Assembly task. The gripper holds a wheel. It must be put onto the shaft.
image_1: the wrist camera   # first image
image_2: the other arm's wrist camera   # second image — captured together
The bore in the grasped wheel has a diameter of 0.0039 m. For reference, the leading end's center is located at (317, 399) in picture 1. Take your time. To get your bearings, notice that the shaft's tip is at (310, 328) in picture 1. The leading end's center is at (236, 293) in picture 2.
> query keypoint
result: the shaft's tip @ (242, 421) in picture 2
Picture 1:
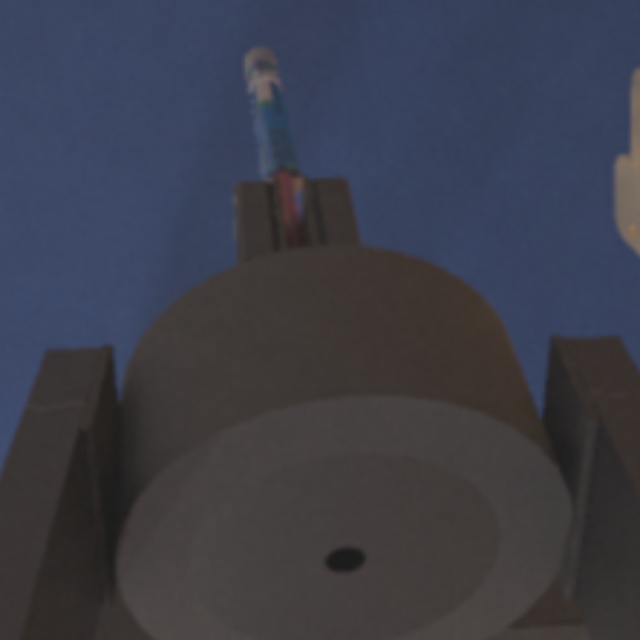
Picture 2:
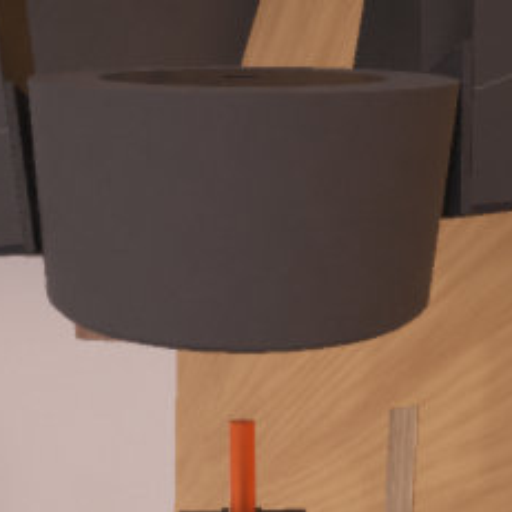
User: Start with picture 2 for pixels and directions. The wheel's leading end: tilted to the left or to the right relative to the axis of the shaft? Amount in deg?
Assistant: left, 2.0°

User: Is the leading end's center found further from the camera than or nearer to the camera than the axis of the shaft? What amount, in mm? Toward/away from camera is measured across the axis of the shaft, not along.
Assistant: nearer, 1.0 mm

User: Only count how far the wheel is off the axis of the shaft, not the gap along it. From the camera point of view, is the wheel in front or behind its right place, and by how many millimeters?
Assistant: In front, 1.0 mm

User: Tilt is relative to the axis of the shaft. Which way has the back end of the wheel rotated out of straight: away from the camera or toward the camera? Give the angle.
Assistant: Toward the camera, 12.7°

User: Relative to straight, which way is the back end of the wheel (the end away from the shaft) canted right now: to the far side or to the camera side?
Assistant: Camera side
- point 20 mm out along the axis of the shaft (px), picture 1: (328, 418)
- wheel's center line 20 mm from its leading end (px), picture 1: (343, 547)
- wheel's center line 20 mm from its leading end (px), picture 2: (241, 93)
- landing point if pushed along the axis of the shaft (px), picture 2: (238, 423)
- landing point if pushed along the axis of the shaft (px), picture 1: (306, 335)
